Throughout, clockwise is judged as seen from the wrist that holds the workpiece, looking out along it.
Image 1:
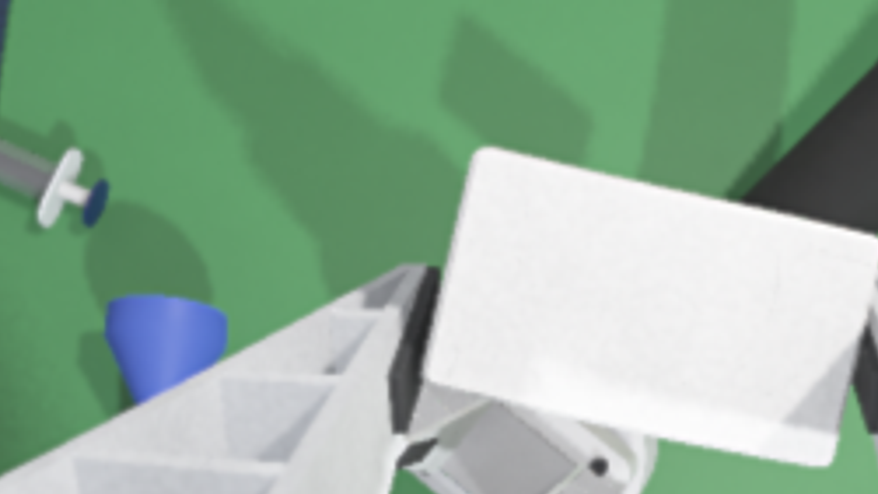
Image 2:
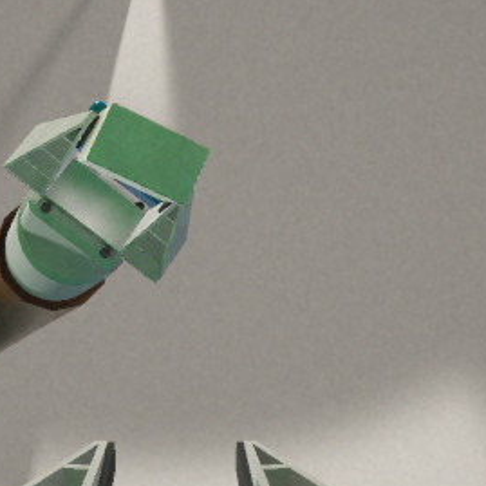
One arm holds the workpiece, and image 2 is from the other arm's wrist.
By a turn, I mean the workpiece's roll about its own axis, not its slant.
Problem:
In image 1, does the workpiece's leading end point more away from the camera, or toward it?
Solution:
Away

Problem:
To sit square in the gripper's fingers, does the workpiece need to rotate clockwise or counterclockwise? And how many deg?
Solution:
13.1° counterclockwise

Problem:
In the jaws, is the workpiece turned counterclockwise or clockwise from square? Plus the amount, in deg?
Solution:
13.1° clockwise
